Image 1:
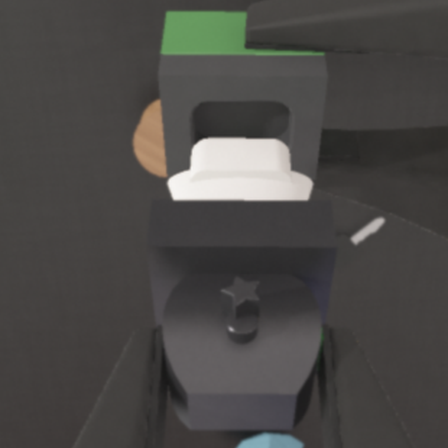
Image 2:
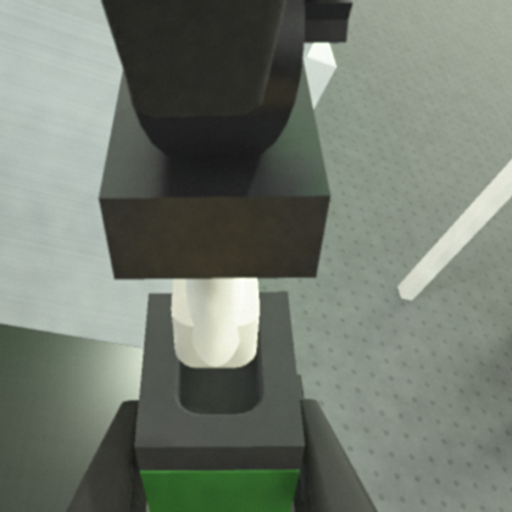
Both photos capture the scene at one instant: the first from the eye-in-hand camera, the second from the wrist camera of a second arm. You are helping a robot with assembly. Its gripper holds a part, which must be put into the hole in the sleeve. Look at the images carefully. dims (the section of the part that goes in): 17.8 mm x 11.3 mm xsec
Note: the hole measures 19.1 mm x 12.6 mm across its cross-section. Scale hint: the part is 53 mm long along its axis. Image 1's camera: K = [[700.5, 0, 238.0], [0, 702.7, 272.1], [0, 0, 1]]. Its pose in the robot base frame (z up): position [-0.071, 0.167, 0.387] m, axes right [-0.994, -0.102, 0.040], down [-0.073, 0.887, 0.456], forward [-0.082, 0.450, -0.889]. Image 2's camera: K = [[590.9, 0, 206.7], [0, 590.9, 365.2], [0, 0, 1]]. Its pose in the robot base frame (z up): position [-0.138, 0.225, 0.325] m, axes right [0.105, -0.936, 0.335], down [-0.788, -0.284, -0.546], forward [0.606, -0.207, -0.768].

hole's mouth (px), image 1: [242, 130]
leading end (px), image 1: [240, 162]
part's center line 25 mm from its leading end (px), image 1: [240, 260]
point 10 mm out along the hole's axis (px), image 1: [242, 163]
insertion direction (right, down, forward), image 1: [0.00, -0.74, 0.67]
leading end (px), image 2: [215, 322]
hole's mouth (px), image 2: [218, 361]
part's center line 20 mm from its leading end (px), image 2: [214, 210]
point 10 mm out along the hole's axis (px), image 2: [218, 319]
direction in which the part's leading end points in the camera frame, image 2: [0.02, 0.61, 0.79]
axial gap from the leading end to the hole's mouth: 9.1 mm
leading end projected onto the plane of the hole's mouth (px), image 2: [216, 360]
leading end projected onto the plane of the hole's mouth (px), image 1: [240, 132]
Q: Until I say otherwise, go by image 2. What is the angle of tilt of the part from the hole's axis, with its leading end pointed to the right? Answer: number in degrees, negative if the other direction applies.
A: 0
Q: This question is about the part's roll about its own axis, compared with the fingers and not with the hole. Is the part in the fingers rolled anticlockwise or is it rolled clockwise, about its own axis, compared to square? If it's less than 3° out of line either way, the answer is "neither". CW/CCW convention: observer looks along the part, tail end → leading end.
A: neither
